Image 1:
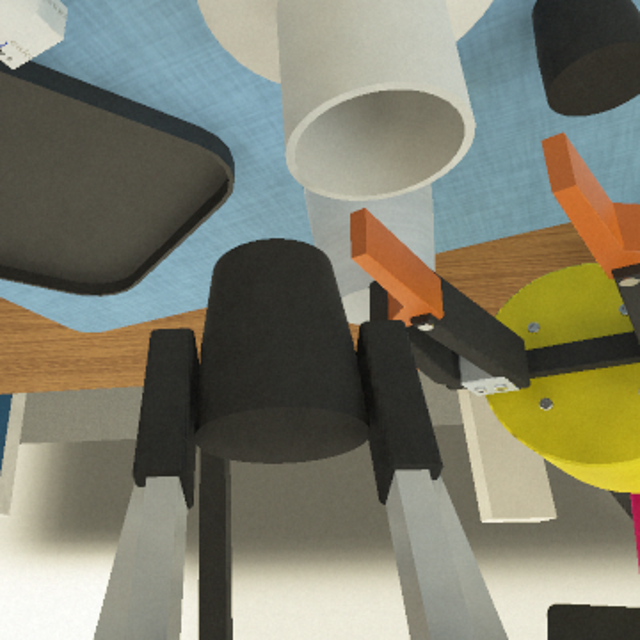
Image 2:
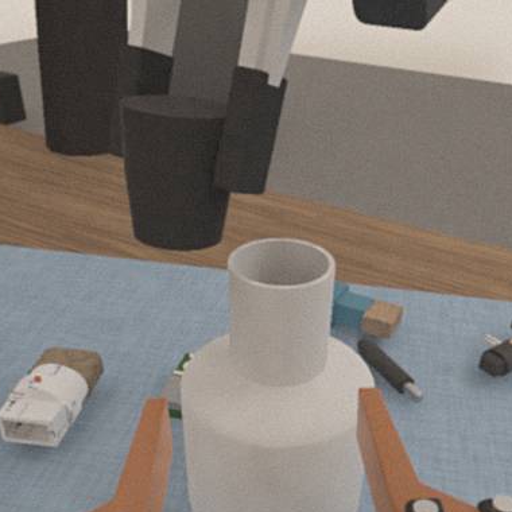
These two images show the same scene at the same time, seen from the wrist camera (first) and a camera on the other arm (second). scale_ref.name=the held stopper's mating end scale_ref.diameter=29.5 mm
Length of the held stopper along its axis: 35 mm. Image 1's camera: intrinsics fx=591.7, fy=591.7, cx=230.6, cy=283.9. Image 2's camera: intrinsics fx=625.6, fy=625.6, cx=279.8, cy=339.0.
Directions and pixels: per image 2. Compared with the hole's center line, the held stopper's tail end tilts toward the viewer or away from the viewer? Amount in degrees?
away, 5.3 degrees
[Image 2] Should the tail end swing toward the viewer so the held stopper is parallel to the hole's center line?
yes
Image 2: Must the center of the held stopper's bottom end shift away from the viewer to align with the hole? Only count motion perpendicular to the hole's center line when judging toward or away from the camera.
yes
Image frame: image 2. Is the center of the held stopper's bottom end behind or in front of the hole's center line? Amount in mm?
in front, 6.2 mm
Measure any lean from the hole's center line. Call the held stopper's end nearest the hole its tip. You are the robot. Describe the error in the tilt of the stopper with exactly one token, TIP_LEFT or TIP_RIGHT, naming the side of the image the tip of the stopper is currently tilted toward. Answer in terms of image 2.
TIP_LEFT
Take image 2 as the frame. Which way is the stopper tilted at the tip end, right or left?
Left
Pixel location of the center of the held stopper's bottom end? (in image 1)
[272, 274]
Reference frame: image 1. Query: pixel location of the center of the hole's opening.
[377, 149]
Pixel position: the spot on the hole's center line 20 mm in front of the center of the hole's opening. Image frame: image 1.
[392, 246]
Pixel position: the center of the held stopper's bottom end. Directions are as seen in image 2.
[178, 234]
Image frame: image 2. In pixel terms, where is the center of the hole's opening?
[281, 261]
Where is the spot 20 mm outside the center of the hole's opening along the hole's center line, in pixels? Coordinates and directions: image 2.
[283, 200]
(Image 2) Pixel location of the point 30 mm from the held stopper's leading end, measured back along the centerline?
[180, 126]
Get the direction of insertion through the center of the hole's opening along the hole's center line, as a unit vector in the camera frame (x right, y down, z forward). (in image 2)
[-0.03, 0.82, 0.57]
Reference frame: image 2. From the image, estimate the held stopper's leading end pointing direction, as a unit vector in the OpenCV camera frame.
[-0.10, 0.87, 0.48]
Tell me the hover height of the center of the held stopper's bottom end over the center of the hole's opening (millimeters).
12.4 mm
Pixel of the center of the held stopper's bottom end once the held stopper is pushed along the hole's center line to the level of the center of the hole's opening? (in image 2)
[181, 272]
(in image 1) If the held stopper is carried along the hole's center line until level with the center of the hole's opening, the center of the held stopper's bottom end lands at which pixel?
[269, 224]
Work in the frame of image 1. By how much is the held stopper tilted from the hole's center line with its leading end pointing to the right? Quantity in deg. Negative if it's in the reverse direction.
-1.1
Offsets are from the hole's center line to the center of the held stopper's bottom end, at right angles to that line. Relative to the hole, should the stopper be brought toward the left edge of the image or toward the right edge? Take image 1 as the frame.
It should be brought toward the right edge.
